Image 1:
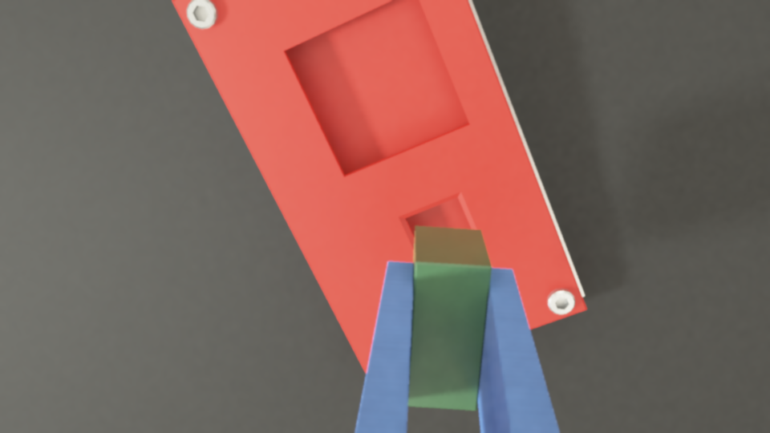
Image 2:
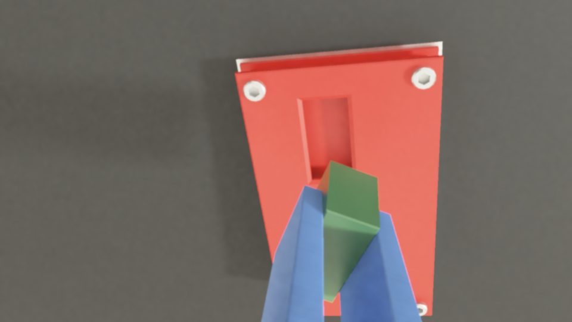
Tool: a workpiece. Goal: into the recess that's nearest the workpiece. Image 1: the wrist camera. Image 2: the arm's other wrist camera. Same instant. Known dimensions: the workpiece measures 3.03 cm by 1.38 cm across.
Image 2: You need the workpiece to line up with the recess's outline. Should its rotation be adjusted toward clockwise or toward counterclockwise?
It should be adjusted toward counterclockwise.
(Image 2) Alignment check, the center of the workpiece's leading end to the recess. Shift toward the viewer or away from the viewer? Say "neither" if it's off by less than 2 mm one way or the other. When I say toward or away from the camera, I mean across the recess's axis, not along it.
toward
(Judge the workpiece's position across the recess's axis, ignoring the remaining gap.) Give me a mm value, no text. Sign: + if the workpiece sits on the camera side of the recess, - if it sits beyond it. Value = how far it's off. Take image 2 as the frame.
-5.3
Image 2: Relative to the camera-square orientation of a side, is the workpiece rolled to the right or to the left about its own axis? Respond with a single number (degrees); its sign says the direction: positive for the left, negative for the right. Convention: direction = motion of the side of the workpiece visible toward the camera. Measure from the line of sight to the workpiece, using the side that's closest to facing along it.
-19
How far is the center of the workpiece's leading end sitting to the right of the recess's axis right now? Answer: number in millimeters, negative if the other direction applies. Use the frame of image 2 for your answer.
2.5
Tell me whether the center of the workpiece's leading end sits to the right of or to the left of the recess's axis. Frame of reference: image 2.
right
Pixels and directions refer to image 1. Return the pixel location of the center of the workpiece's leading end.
[442, 292]
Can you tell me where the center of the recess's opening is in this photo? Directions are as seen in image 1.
[454, 261]
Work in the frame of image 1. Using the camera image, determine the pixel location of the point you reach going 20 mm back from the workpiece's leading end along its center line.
[447, 337]
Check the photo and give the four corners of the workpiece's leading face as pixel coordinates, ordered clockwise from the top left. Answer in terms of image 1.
[415, 225], [481, 228], [468, 356], [407, 352]
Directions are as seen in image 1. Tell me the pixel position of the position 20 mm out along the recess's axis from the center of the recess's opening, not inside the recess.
[458, 296]
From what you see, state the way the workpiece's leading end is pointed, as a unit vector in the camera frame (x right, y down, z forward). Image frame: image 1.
[0.04, -0.31, 0.95]
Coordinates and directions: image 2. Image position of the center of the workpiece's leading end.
[333, 207]
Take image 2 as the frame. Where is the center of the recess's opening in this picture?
[328, 142]
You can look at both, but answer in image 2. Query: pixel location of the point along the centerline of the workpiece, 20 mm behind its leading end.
[329, 257]
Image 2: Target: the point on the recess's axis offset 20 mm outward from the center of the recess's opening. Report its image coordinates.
[326, 177]
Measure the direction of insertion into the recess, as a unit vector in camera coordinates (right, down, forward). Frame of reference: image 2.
[0.10, -0.55, 0.83]
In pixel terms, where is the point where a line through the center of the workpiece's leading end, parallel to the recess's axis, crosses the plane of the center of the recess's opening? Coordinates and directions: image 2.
[335, 156]
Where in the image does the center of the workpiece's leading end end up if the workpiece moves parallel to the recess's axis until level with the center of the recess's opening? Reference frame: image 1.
[439, 245]
